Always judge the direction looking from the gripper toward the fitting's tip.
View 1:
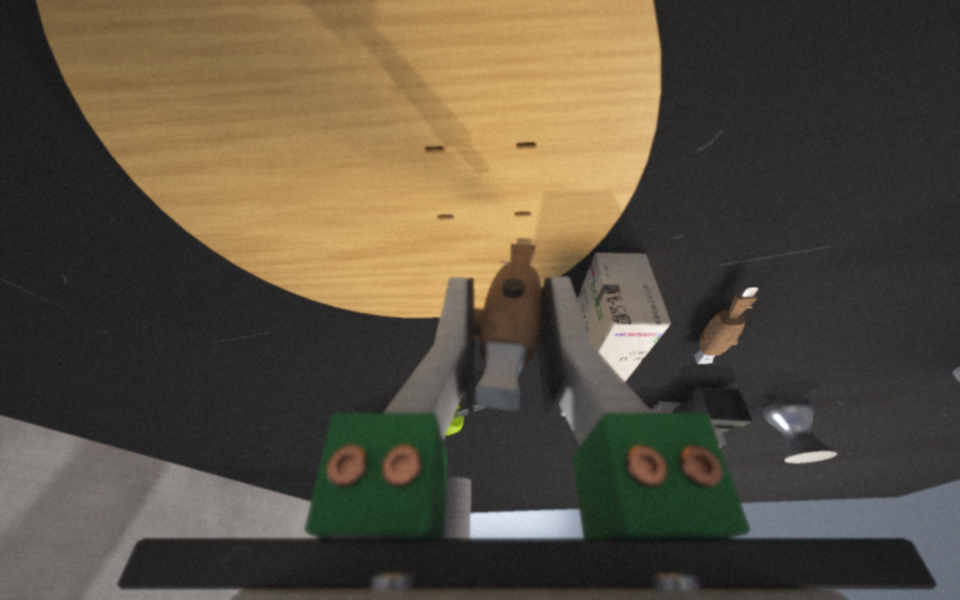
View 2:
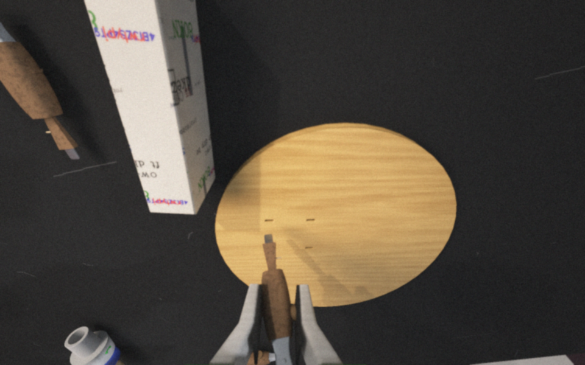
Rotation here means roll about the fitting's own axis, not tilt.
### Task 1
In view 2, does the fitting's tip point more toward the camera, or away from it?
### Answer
away
